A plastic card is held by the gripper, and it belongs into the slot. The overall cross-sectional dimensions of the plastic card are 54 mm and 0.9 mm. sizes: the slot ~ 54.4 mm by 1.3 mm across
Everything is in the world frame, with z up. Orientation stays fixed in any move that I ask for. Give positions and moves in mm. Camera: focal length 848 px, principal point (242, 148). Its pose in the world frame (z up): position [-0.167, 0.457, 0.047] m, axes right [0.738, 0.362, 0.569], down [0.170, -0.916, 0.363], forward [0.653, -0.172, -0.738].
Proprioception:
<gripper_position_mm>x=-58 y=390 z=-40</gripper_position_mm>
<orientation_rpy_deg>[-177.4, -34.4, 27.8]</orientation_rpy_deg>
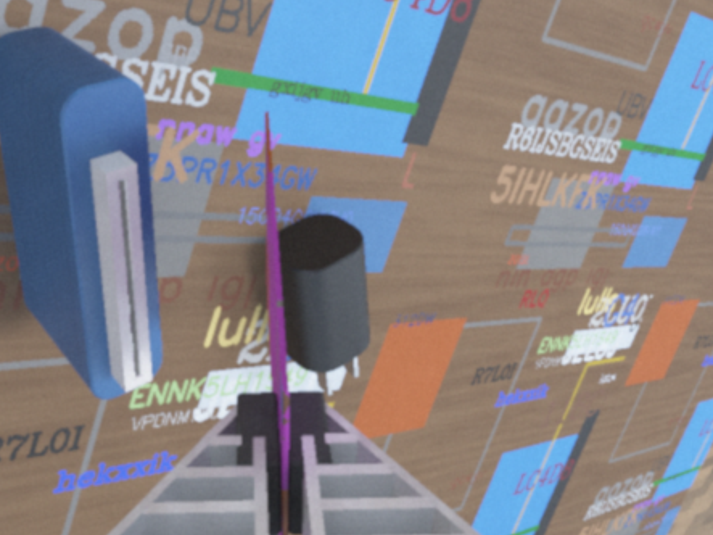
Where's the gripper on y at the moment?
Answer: 390
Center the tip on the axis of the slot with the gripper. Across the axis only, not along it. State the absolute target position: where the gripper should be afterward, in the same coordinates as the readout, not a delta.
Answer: x=-87 y=366 z=-40
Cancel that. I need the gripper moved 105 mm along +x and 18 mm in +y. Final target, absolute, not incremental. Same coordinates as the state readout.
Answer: x=47 y=408 z=-40
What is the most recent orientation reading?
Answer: [-177.4, -34.4, 27.8]
